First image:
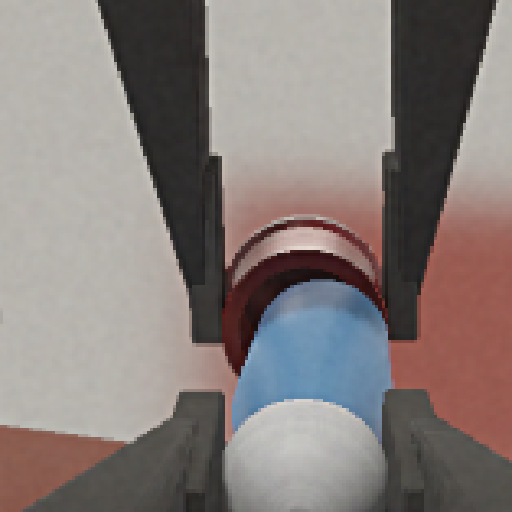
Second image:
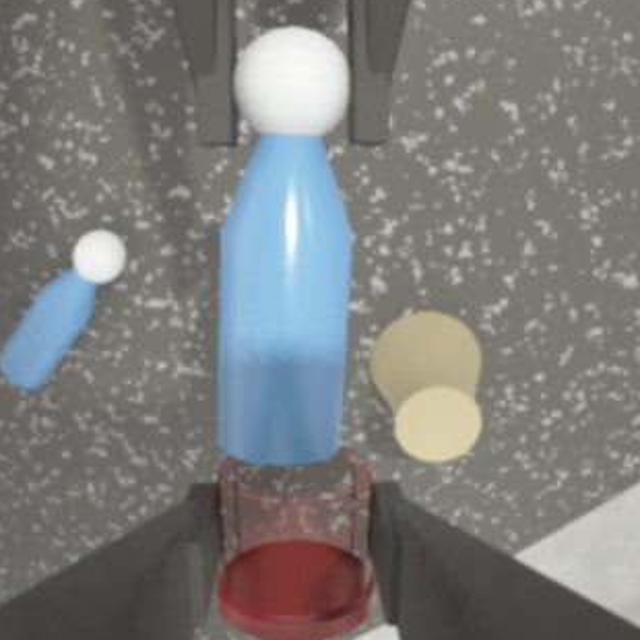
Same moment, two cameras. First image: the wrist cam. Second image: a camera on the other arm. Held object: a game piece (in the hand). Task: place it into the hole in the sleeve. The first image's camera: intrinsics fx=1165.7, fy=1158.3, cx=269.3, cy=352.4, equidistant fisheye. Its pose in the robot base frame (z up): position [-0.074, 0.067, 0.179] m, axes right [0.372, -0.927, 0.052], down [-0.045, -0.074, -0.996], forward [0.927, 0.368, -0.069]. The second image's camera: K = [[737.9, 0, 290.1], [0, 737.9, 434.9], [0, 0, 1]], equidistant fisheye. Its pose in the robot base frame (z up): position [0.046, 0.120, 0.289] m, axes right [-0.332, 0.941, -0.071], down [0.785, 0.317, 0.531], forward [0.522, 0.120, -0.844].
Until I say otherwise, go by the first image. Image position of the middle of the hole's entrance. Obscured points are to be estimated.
[305, 331]
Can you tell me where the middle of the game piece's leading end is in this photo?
[322, 344]
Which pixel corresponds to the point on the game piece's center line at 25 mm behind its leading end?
[317, 383]
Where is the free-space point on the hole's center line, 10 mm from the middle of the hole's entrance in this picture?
[305, 345]
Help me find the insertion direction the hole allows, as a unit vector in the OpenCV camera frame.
[0.03, -0.27, 0.96]
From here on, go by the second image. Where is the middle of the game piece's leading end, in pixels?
[278, 443]
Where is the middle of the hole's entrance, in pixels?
[294, 467]
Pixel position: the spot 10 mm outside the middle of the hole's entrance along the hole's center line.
[294, 420]
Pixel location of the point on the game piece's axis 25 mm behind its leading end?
[283, 320]
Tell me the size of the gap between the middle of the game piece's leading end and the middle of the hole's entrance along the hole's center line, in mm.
4.6
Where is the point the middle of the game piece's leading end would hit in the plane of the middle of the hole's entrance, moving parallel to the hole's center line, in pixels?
[279, 465]
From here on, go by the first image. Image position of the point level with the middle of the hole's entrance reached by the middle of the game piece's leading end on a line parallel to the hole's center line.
[322, 337]
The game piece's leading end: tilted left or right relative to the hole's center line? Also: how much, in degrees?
2.9° right
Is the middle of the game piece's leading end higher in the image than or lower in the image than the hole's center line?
Lower
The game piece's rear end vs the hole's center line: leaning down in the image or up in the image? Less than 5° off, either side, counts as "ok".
ok
